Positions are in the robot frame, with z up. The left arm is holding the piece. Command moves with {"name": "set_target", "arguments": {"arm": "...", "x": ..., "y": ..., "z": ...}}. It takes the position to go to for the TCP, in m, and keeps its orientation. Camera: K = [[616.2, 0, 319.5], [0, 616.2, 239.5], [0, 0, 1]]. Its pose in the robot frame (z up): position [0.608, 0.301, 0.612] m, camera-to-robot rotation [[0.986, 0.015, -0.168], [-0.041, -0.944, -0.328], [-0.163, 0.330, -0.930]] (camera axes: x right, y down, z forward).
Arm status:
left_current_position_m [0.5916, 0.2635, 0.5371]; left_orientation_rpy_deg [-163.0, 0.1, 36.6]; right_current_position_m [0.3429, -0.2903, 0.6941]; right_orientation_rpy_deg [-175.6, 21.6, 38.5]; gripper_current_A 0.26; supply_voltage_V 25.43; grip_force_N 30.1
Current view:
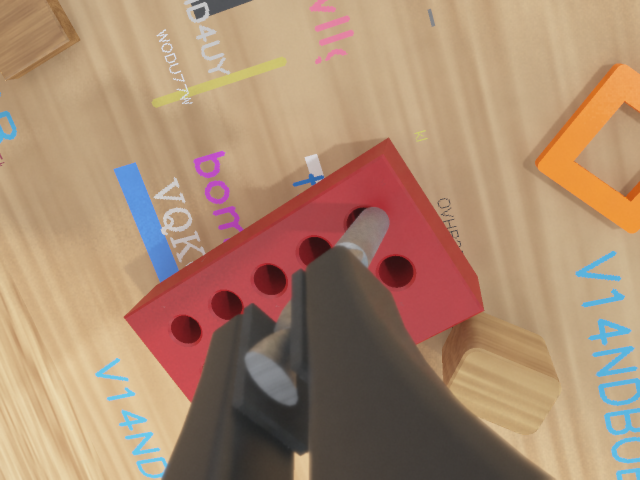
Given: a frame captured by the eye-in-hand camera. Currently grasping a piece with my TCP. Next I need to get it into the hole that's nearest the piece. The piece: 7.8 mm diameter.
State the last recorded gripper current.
0.26 A
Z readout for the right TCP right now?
0.6941
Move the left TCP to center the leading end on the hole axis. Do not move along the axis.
{"name": "set_target", "arguments": {"arm": "left", "x": 0.5886, "y": 0.2615, "z": 0.5371}}
